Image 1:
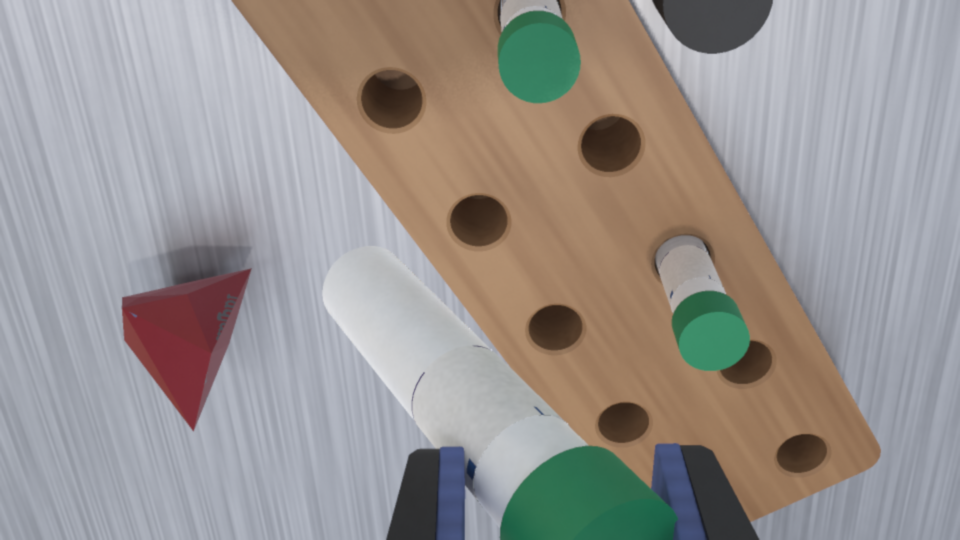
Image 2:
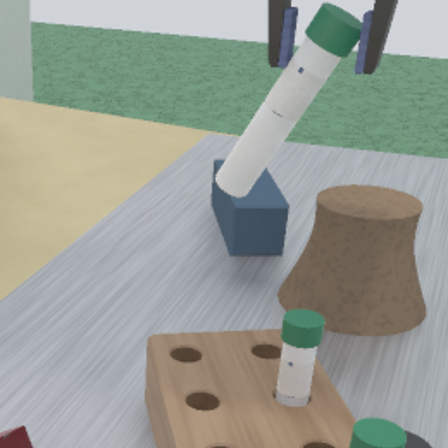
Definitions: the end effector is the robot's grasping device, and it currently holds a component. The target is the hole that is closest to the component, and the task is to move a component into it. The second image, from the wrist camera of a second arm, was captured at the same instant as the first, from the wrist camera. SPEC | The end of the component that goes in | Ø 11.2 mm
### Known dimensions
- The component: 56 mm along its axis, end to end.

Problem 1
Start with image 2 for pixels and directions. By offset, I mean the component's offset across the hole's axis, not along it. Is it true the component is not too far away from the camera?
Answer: No

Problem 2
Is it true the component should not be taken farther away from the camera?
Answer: Yes

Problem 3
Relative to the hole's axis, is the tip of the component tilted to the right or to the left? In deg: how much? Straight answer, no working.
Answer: Left, 27°

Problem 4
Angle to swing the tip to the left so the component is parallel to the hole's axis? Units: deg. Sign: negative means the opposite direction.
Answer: -27

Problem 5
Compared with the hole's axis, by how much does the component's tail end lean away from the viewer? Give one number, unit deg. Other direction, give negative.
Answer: -8

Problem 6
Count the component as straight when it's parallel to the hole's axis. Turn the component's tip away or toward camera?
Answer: toward
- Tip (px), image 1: (361, 283)
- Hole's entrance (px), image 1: (391, 101)
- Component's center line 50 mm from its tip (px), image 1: (573, 519)
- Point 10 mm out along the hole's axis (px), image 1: (387, 118)
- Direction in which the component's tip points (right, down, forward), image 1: [-0.47, -0.41, 0.78]
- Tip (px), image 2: (230, 186)
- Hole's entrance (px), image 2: (202, 399)
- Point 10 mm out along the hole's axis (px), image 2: (204, 375)
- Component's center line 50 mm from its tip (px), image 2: (329, 38)
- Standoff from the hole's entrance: 78.0 mm
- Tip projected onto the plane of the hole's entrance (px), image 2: (210, 396)
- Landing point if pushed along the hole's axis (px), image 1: (400, 85)

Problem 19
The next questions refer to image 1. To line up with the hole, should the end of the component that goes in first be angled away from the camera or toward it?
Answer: toward
